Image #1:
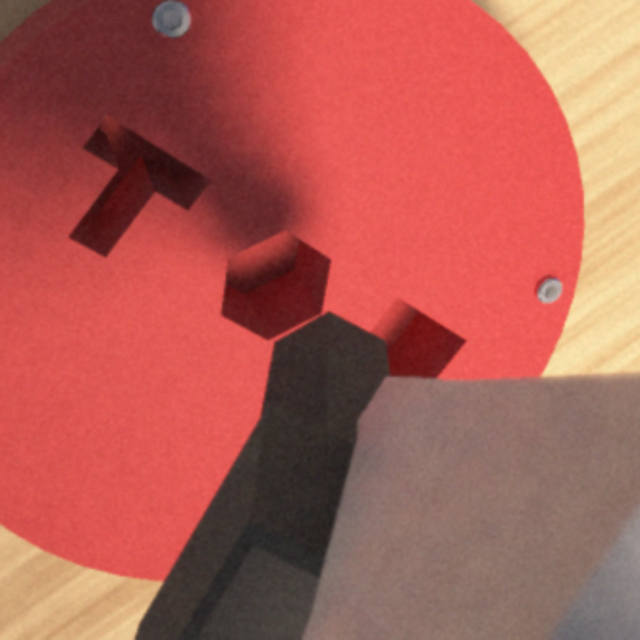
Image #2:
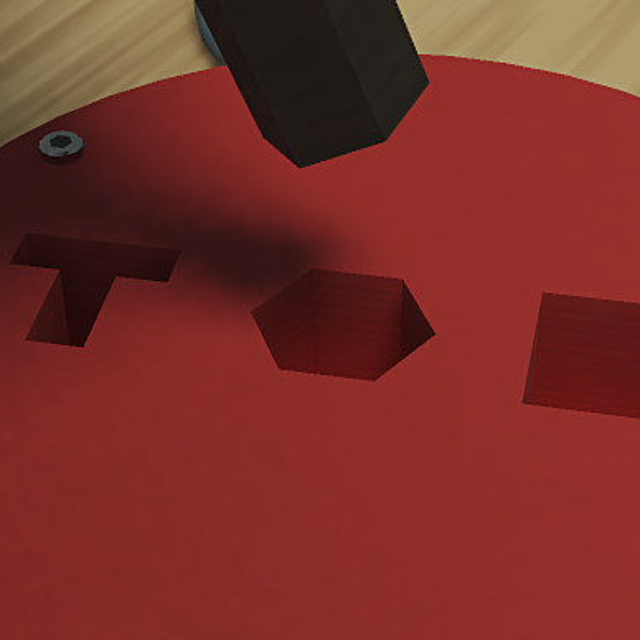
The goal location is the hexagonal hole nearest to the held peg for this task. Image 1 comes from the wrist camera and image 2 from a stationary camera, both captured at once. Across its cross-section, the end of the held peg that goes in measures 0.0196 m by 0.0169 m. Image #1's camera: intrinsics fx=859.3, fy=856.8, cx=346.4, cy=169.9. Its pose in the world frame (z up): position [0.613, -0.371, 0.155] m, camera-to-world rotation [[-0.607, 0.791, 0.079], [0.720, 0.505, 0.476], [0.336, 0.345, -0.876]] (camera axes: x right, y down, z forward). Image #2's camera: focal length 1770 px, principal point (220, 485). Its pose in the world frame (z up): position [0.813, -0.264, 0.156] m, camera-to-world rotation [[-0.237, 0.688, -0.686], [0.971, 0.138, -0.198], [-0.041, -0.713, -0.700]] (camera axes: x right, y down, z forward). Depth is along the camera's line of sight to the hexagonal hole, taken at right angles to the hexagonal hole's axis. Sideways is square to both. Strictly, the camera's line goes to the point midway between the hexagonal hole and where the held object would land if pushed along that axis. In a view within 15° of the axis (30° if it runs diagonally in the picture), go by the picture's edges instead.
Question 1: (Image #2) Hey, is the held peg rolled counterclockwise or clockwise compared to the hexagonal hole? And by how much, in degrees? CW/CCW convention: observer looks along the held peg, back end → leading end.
9° counterclockwise

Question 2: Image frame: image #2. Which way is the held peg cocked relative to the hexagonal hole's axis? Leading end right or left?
Right

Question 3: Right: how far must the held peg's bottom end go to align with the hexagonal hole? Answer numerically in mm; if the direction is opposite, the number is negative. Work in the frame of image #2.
0

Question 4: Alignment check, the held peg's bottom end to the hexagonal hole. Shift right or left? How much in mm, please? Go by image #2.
0 mm

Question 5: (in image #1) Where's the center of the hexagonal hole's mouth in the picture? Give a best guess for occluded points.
(276, 287)

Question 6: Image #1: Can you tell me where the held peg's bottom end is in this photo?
(330, 370)

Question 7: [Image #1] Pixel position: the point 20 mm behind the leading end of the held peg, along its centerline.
(328, 435)

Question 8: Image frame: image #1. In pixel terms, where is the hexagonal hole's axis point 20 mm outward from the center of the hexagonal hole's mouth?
(309, 343)

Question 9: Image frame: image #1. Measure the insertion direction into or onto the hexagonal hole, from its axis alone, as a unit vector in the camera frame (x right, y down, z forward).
[-0.34, -0.35, 0.88]

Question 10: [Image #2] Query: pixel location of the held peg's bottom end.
(344, 110)

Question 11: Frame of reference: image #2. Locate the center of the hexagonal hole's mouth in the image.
(342, 322)

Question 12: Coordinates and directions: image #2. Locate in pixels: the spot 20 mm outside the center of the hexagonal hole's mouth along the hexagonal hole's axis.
(343, 185)

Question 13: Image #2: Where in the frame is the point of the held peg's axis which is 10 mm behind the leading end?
(310, 35)

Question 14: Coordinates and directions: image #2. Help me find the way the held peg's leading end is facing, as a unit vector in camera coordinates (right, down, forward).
[0.41, 0.66, 0.63]

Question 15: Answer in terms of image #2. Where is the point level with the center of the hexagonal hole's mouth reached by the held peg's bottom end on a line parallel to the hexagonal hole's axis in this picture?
(342, 318)

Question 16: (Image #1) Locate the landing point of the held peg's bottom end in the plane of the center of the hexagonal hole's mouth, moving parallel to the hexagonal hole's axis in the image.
(279, 283)
